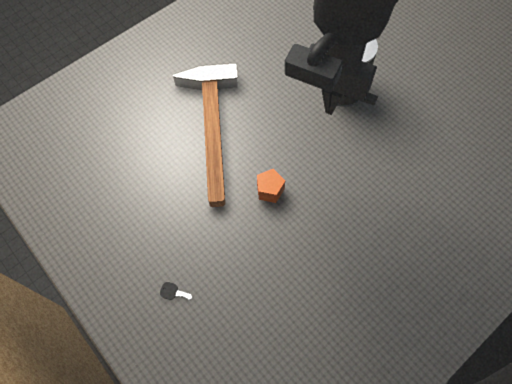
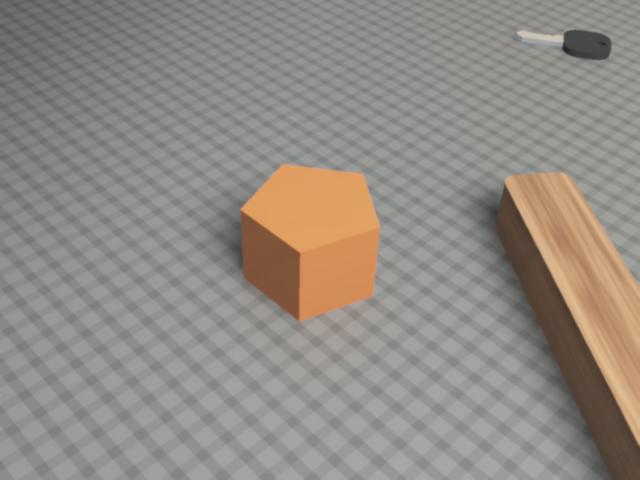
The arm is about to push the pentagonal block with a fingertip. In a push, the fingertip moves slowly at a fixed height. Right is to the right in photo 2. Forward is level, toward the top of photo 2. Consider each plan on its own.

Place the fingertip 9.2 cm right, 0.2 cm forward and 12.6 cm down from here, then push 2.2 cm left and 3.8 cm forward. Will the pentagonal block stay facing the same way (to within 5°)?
No.

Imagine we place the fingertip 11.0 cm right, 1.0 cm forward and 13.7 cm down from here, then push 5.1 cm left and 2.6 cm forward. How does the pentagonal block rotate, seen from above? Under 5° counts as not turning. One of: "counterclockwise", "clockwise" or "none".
clockwise

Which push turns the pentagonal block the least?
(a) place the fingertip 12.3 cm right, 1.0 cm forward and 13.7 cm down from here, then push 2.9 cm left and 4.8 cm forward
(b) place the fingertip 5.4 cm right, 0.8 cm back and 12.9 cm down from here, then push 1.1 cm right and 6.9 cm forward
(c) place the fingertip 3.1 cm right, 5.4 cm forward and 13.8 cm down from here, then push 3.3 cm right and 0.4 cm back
(c)

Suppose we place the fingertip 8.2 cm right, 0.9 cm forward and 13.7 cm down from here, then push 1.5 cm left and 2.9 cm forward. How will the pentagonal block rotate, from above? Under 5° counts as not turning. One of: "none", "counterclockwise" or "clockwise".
clockwise

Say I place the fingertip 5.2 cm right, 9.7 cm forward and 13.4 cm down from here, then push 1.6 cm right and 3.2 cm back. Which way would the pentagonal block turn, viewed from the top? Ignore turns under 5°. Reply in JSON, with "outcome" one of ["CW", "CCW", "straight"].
{"outcome": "straight"}

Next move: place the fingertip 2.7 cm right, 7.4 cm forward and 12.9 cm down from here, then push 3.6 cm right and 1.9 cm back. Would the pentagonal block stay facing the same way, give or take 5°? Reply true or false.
true
